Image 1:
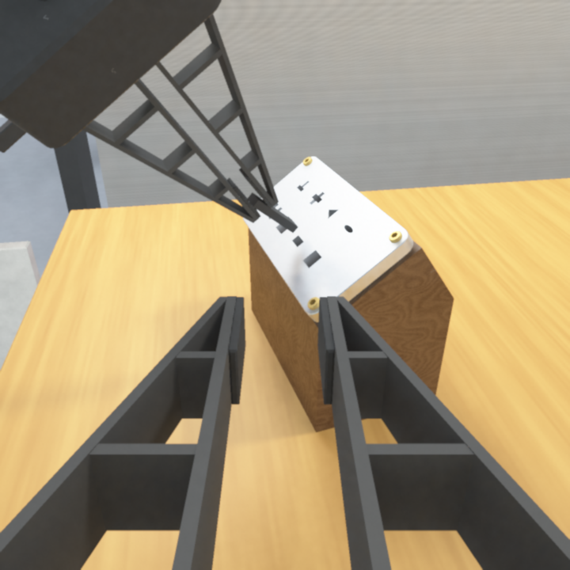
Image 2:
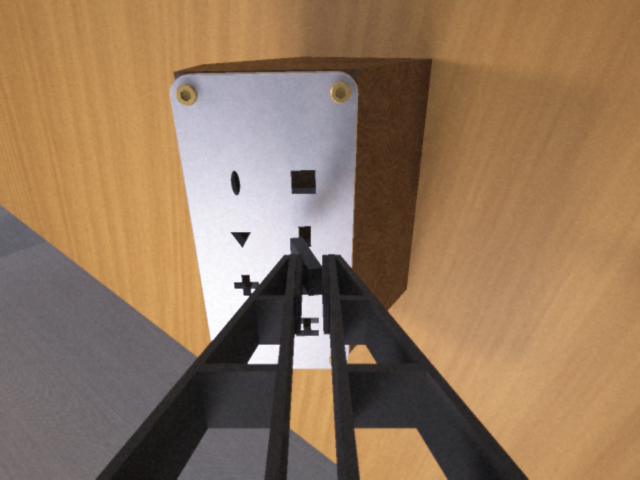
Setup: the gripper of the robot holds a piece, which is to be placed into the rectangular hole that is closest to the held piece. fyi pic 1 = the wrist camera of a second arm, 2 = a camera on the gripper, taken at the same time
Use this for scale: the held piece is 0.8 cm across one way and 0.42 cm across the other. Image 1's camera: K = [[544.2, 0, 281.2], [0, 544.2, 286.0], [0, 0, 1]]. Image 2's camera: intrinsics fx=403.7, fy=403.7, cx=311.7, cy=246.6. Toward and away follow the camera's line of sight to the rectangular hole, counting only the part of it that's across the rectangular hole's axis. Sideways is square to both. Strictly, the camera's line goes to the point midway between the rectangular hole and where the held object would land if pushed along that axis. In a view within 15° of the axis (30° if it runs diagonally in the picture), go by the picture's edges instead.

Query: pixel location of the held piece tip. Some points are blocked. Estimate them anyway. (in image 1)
(292, 226)
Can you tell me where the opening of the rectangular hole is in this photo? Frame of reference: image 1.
(297, 241)
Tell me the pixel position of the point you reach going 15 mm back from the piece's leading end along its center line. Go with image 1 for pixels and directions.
(272, 213)
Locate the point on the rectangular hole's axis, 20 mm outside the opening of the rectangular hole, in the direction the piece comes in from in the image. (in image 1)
(276, 215)
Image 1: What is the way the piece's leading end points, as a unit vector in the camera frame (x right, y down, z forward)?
[0.65, 0.35, 0.67]
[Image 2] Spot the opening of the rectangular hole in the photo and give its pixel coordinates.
(304, 236)
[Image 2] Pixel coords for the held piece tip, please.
(296, 248)
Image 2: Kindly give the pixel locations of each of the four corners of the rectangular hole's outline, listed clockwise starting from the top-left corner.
(298, 226), (310, 226), (311, 246), (298, 247)
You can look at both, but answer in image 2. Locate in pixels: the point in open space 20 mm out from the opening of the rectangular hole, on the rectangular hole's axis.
(303, 264)
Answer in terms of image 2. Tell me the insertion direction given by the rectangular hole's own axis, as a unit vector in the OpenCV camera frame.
[0.00, -0.46, 0.89]
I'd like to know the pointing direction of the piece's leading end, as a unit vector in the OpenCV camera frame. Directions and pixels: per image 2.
[-0.22, -0.30, 0.93]
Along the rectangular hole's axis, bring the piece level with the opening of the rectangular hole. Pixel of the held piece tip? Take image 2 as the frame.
(297, 237)
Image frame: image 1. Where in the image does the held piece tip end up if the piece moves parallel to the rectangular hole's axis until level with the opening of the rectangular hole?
(301, 237)
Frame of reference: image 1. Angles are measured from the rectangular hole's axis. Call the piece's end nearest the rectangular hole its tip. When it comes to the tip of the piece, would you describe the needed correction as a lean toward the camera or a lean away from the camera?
Toward
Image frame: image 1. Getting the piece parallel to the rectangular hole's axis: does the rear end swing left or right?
right
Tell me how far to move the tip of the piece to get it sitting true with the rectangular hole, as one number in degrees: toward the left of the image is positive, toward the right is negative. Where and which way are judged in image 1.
13°
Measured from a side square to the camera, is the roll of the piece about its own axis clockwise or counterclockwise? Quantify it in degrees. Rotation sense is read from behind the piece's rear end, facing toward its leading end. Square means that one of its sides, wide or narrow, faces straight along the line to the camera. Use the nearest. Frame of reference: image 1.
Hard to tell from this view: probably between 29 degrees clockwise and 1 degree clockwise. A closer look or another angle would help.
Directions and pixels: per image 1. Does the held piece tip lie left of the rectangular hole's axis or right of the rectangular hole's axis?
right
